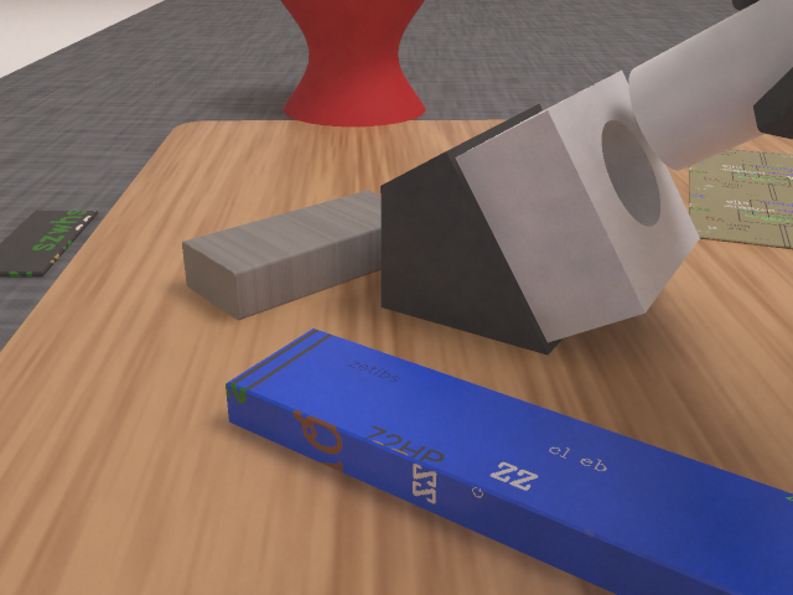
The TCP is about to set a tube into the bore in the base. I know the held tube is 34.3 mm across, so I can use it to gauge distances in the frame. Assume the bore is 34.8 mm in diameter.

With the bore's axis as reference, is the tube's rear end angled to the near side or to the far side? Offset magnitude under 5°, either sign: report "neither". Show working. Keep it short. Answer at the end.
If it were straight, the tube would be seen about 72° from end-on
It's seen about 70° from end-on
Its rear end leans 72 - 70 = 2° to the near side, so its leading end points to the far side
So: neither
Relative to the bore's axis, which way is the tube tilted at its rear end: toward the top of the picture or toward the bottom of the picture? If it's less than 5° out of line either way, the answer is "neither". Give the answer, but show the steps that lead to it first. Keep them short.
Leading end at x=659, y=118
30 mm back along its center line: x=755, y=72
If it were straight, that would be at x=756, y=73
The difference has a component of 2.0 px toward the top of the picture
At about 3.54 px/mm, that's 2.0 / 3.54 = 0.6 mm
Its rear end leans asin(0.6 / 30) = 1° that way, so its leading end points toward the bottom of the picture
So: neither
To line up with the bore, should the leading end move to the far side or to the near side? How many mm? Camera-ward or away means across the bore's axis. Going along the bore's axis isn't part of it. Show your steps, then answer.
Leading end at x=659, y=118, bore at x=632, y=173
Gap along the axis ≈ 10.2 mm
Pushed straight in, it lands at x=629, y=132
Its miss has a component of 13.2 px to the far side
Scale that way ≈ 1.21 px/mm
Offset = 13.2 / 1.21 = 10.9 mm
So: 10.9 mm to the near side
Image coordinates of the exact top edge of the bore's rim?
x=609, y=120
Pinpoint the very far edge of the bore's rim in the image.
x=650, y=163
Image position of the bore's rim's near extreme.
x=611, y=183
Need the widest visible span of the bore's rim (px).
114
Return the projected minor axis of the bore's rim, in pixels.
43
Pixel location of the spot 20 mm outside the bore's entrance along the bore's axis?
x=694, y=146
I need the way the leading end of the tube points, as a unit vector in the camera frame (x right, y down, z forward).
[-0.70, 0.30, 0.65]
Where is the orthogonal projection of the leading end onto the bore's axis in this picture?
x=663, y=159
